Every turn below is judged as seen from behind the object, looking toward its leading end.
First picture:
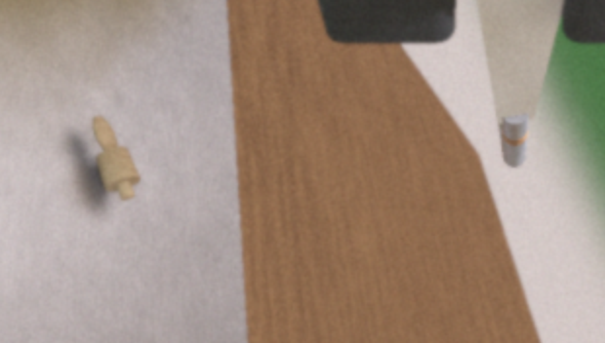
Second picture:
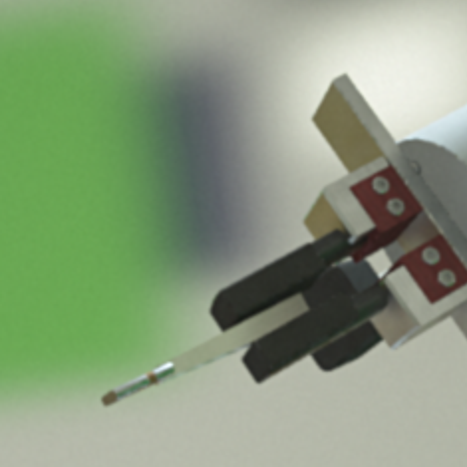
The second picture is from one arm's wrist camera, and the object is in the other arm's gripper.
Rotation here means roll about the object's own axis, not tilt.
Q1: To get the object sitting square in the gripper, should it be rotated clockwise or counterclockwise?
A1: Clockwise
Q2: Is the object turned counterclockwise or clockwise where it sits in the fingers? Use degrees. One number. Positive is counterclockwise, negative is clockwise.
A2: 8.3
